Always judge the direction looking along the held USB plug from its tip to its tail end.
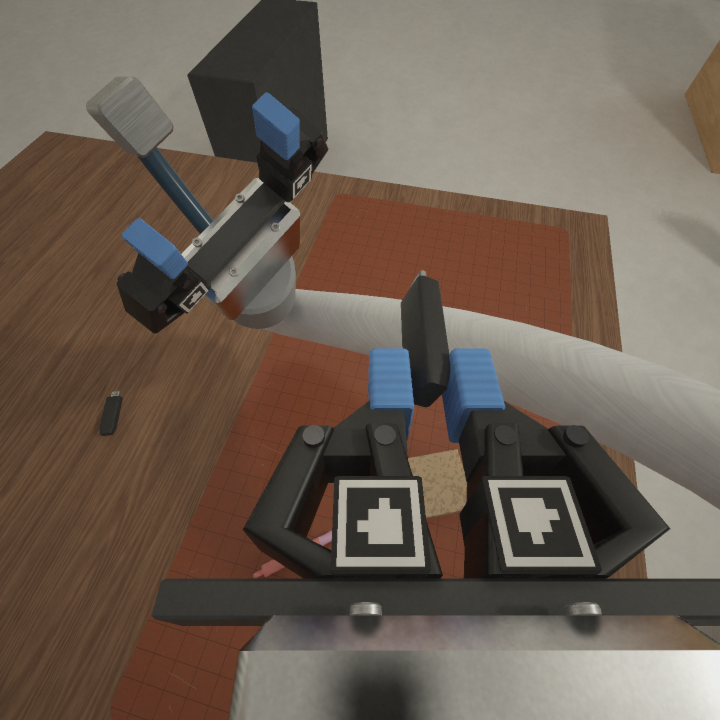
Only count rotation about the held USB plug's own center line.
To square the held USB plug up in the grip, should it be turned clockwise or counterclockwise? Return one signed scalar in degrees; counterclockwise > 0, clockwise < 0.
-23
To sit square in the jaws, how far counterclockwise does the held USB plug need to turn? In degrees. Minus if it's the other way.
-23
